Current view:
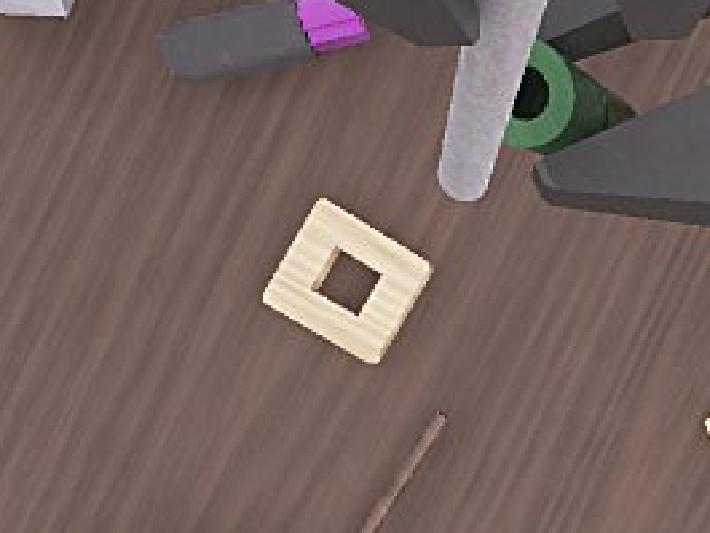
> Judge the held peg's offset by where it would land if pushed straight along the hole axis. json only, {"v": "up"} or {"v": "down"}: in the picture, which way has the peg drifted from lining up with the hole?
{"v": "down"}
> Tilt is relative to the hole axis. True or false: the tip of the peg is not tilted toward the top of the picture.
True
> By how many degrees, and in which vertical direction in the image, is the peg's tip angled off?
22° down
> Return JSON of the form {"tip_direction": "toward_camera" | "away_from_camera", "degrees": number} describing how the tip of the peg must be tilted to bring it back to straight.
{"tip_direction": "toward_camera", "degrees": 20}
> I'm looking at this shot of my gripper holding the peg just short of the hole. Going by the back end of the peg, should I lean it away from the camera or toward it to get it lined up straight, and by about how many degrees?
Away from the camera, 20°
